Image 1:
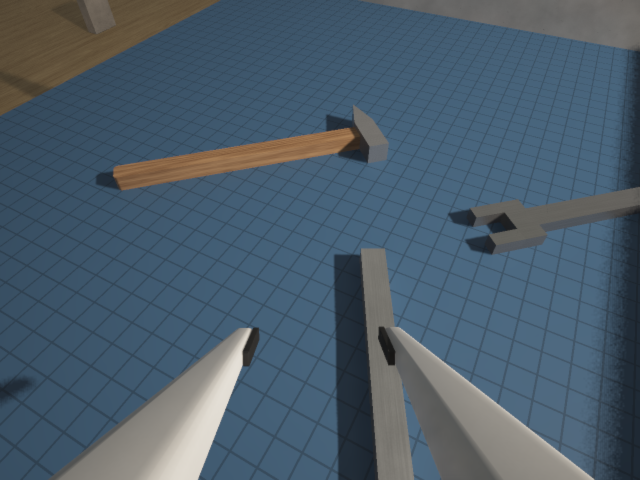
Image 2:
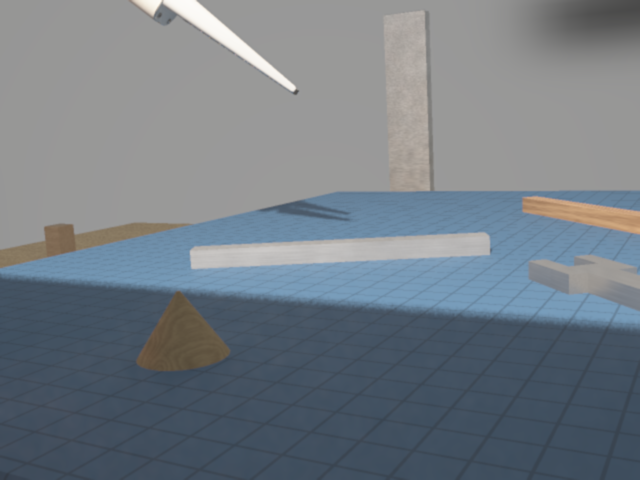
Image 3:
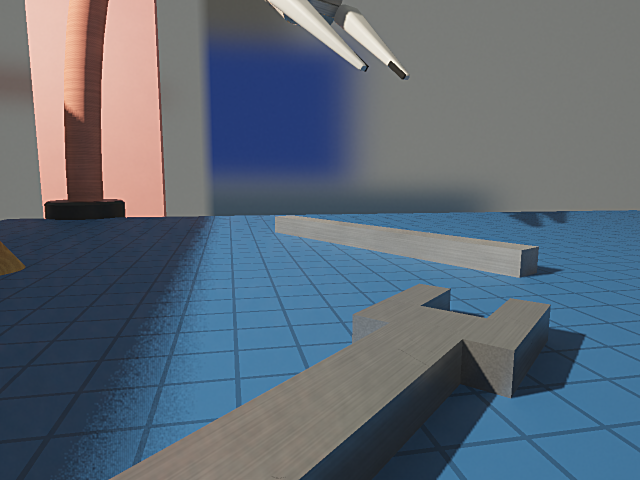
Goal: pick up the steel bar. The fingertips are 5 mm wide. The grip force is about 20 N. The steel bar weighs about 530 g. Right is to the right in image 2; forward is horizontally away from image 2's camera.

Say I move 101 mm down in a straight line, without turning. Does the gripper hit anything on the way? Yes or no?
No
